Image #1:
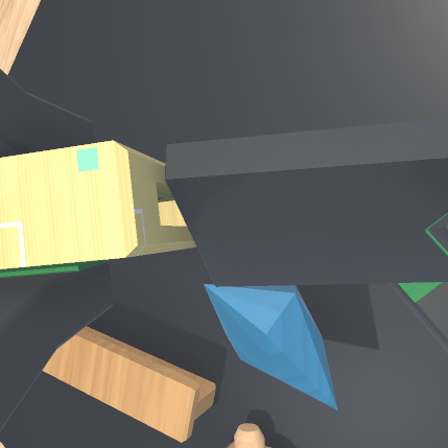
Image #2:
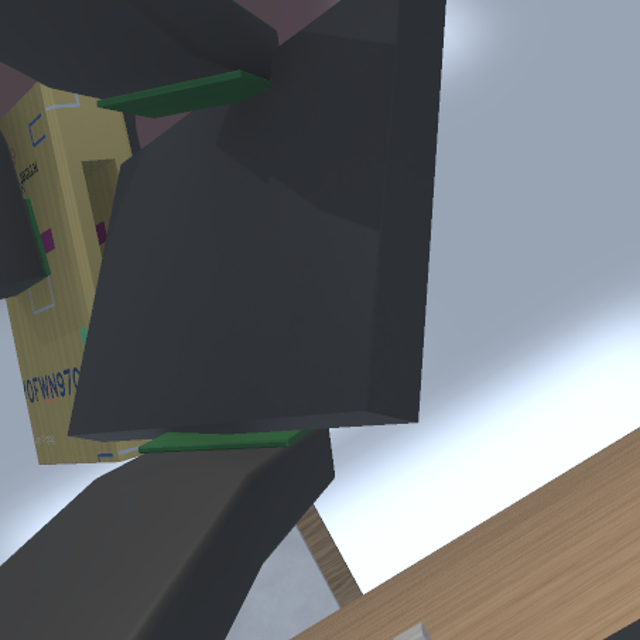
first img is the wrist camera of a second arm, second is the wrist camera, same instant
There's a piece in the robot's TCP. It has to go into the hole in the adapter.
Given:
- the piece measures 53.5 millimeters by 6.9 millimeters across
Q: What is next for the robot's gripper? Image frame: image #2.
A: Tilt the piece's tail end 3° away from the viewer, pivoting on its tip. Turn it 24° anticlockwise, as seen from its tail end. Shift the piece 4 mm away from the viewer. Then guide it straight in.
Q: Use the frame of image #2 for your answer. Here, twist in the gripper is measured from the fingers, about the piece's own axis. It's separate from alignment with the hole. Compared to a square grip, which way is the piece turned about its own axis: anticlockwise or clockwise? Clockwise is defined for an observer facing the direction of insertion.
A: clockwise
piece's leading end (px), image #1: [194, 226]
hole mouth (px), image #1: [187, 208]
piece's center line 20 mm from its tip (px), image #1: [297, 221]
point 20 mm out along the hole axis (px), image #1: [289, 196]
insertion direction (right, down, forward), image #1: [-0.94, 0.13, 0.32]
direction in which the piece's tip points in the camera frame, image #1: [-0.94, 0.08, 0.33]
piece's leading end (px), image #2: [111, 297]
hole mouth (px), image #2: [127, 292]
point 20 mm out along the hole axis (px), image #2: [175, 273]
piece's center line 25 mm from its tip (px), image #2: [166, 274]
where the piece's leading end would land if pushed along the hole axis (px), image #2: [110, 298]
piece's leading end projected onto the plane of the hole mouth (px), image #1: [190, 226]
